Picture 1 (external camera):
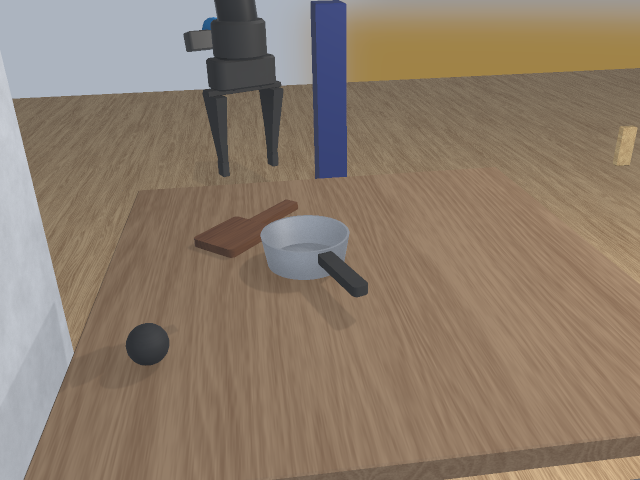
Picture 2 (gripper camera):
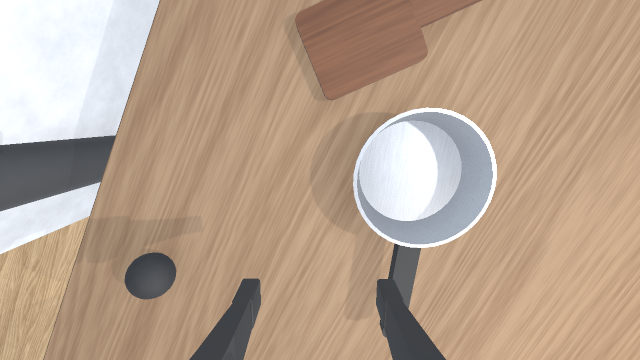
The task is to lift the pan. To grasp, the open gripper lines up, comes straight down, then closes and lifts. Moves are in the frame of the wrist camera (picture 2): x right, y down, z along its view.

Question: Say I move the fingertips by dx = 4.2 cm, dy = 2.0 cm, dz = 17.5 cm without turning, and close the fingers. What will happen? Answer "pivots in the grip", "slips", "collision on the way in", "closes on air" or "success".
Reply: collision on the way in

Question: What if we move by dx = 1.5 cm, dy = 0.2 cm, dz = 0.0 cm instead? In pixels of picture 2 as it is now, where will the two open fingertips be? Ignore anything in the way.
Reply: (290, 295) and (405, 296)

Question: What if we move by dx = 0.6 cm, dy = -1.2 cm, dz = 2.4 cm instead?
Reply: (280, 255) and (379, 256)

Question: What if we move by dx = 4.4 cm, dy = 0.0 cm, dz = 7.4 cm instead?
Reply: (338, 254) and (415, 254)

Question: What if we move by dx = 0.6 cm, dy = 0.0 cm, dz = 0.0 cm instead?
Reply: (273, 291) and (388, 292)
